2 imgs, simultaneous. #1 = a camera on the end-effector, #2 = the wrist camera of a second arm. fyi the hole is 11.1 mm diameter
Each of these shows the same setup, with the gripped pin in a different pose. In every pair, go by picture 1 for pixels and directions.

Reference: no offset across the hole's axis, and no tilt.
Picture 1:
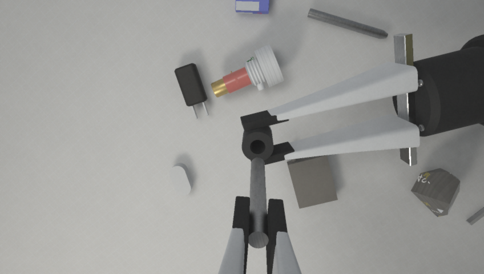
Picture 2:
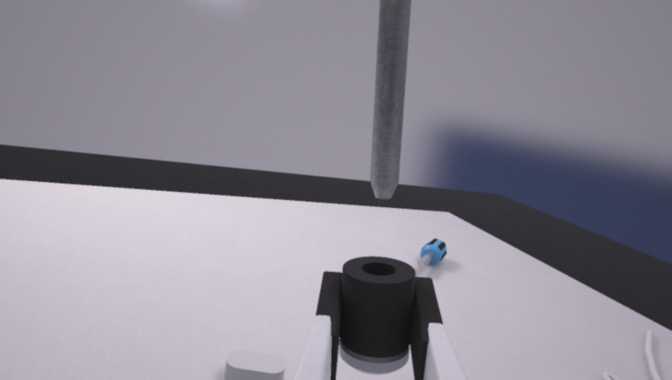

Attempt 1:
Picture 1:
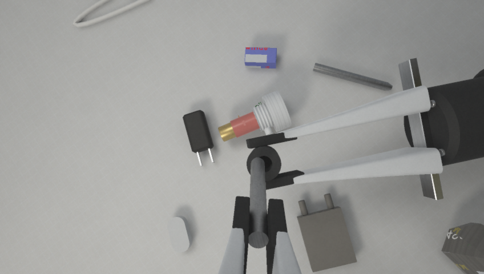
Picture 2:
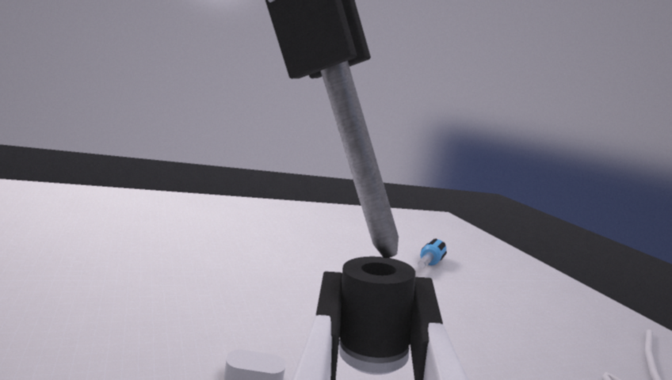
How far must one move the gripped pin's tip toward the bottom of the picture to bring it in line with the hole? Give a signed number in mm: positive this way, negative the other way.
2.8

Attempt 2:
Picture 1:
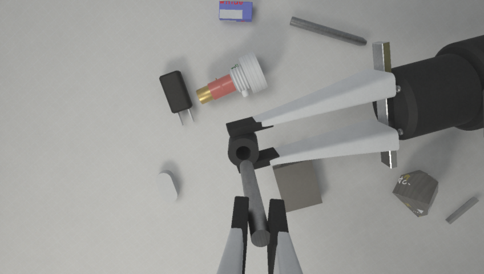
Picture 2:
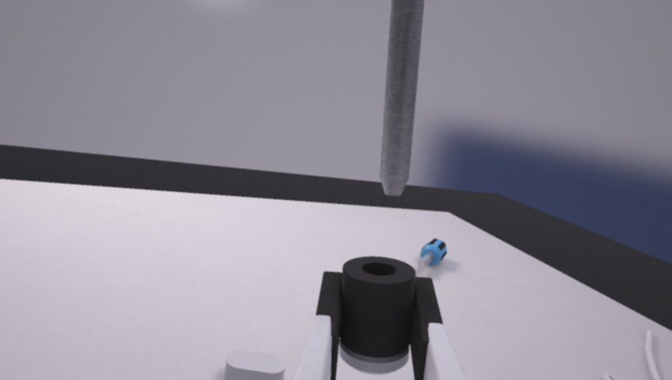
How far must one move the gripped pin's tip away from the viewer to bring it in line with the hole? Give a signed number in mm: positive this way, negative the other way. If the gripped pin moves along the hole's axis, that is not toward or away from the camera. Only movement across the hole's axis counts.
3.0
